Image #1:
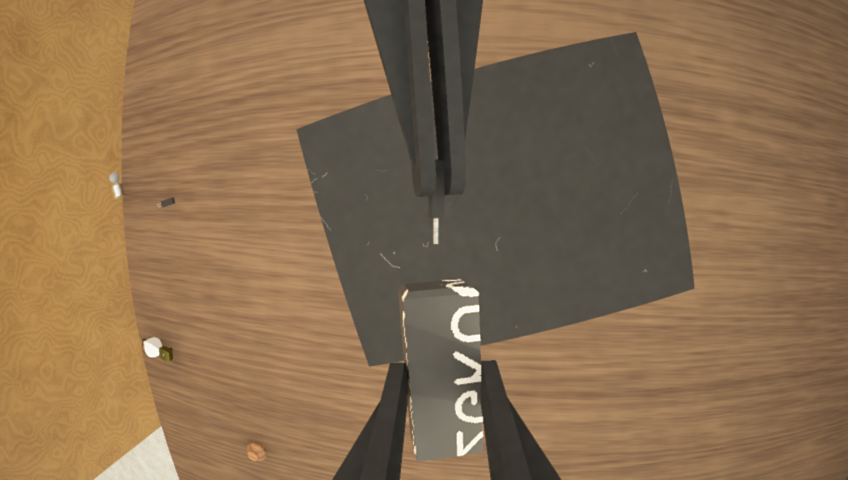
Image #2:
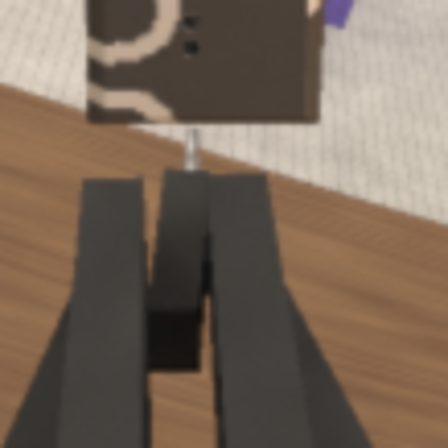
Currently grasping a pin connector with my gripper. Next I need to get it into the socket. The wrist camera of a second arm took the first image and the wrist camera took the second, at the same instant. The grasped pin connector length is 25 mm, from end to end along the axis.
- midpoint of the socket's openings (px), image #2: (191, 36)
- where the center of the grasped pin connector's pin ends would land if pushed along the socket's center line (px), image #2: (191, 72)
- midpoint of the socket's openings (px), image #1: (440, 285)
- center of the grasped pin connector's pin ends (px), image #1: (436, 243)
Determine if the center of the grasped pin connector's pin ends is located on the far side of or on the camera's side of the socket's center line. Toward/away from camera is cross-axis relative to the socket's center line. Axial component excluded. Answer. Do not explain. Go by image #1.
far side
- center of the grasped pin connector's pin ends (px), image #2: (193, 145)
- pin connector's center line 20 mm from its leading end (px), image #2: (177, 301)
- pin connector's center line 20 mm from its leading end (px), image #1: (436, 176)
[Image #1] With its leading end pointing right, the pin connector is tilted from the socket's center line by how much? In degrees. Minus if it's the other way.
-4
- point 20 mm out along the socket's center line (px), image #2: (195, 163)
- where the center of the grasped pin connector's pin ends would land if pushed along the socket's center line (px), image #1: (438, 283)
